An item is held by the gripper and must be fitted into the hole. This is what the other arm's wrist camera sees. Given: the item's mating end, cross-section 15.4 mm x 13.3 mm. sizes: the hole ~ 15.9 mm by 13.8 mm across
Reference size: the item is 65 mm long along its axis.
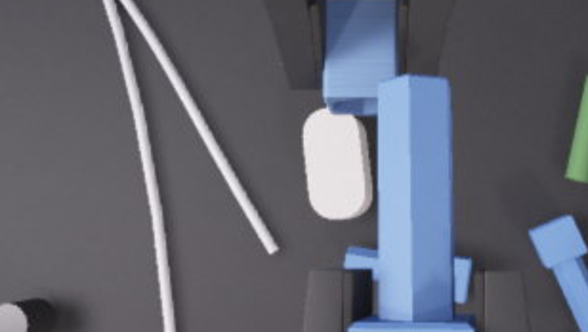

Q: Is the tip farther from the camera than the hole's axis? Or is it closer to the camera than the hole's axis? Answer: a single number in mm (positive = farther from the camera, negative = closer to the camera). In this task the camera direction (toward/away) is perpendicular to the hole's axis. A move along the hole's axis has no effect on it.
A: -22.0
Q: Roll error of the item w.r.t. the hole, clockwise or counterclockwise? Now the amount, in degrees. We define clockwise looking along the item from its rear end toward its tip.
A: counterclockwise, 11°
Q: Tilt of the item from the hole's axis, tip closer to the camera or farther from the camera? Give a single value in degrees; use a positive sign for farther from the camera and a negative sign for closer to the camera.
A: 0
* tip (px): (414, 83)
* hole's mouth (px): (362, 106)
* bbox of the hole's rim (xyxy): [331, 98, 392, 113]
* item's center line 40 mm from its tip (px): (417, 290)
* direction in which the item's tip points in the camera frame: [-0.01, -0.99, 0.14]
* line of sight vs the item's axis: 74°
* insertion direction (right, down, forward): [0.00, -0.99, 0.13]
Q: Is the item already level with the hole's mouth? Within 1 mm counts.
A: yes
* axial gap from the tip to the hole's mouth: 0.5 mm
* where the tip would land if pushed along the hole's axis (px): (414, 81)
